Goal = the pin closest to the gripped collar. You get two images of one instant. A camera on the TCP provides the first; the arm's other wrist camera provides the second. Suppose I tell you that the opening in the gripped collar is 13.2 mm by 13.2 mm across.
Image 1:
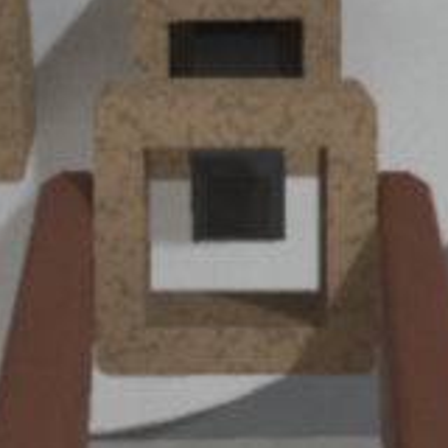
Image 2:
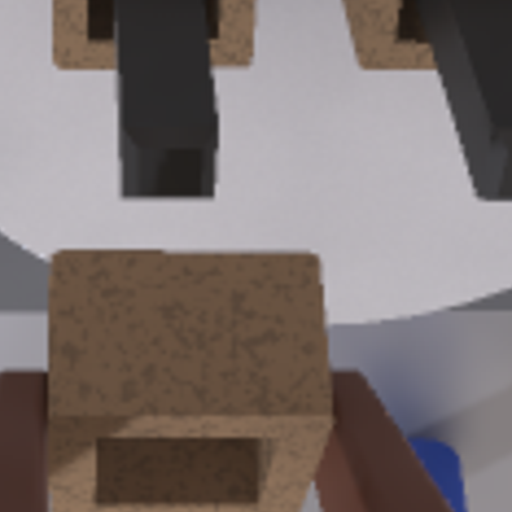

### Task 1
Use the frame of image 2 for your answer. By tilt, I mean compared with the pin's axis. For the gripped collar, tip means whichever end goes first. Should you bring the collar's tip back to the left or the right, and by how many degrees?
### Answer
The left, 2°
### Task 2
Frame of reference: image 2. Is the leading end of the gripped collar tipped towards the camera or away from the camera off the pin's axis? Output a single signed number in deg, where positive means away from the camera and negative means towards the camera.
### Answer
-15
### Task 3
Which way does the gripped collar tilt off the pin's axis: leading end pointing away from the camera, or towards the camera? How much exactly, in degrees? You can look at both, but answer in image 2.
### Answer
15° towards
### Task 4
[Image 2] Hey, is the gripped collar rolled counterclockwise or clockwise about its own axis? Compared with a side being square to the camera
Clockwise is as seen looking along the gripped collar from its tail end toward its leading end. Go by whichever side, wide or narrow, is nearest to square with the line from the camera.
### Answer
Clockwise
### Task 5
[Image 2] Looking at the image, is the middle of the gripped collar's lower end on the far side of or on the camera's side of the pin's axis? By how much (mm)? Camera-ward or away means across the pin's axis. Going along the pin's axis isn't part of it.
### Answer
5 mm to the far side
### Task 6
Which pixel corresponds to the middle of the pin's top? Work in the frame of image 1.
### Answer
(238, 205)
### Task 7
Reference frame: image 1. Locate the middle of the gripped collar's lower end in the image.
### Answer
(234, 207)
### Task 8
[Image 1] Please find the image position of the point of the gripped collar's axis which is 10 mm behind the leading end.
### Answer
(235, 229)
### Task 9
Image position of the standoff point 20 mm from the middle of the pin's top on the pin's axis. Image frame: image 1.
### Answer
(239, 314)
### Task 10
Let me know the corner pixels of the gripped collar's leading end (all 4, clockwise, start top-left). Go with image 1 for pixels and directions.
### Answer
(103, 78), (364, 78), (362, 333), (106, 334)
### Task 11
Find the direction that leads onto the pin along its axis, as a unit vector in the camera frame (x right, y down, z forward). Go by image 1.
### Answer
[0.00, -0.41, 0.91]
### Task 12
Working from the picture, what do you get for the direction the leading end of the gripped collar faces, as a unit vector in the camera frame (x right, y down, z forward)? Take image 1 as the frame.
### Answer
[-0.01, -0.16, 0.99]
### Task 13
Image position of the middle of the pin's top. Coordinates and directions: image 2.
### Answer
(169, 173)
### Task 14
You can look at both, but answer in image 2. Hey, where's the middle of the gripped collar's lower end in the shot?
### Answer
(177, 315)
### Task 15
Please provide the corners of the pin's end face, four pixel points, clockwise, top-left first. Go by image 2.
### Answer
(137, 148), (203, 148), (200, 197), (136, 198)
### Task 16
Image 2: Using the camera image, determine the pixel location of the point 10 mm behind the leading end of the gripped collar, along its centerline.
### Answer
(181, 428)
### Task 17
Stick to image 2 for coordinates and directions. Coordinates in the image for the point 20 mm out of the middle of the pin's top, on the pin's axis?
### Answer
(182, 348)
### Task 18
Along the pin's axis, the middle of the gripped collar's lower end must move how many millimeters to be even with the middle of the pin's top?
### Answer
12 mm
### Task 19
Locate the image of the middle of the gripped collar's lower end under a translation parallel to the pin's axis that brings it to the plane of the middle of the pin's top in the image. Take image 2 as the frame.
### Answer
(171, 219)
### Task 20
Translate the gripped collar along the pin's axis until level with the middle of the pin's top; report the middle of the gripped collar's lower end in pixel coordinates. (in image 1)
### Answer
(233, 150)
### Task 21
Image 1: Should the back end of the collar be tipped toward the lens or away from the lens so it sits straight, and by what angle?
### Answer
Away from the lens, 15°
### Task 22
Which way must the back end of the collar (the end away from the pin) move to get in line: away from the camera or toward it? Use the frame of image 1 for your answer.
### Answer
Away from the camera
